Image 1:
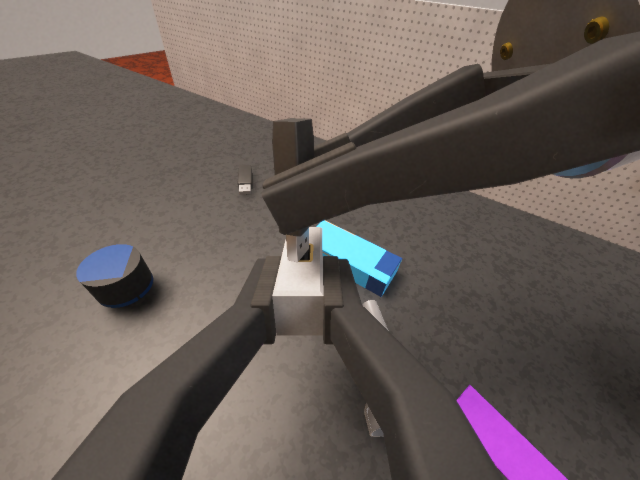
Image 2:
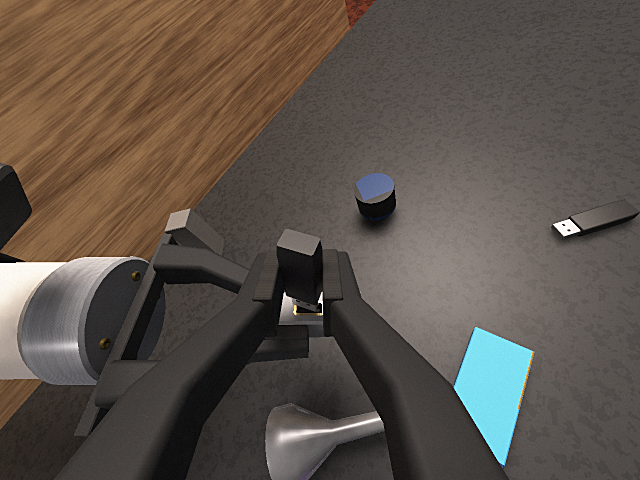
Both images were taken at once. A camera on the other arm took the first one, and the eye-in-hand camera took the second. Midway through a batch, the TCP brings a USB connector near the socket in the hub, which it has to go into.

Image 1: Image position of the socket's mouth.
(304,252)
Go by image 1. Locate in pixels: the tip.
(298,254)
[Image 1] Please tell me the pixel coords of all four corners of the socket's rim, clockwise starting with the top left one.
(299,244), (310,244), (309,260), (296,260)
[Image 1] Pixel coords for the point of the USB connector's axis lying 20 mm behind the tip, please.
(296,208)
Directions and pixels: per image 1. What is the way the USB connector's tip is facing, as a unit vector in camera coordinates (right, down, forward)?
[0.00, 0.88, 0.47]
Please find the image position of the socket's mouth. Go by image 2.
(309,308)
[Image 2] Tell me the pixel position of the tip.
(305,303)
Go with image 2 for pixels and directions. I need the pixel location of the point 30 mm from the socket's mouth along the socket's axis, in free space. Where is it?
(306,276)
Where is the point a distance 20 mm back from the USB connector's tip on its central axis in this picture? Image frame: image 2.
(303,284)
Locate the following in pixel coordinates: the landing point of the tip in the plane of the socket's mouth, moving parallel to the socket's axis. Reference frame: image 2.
(305,304)
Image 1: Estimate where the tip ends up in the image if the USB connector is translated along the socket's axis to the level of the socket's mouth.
(298,254)
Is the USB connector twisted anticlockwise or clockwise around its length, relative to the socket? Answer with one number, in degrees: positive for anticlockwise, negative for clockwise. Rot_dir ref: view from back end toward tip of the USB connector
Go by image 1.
-20.1
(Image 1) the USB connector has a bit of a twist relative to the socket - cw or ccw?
cw
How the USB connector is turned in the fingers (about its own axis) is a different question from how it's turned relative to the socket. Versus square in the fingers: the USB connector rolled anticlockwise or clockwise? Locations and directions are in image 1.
Clockwise
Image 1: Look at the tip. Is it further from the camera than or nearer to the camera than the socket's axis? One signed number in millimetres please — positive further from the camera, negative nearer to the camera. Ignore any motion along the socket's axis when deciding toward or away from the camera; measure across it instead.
-1.7
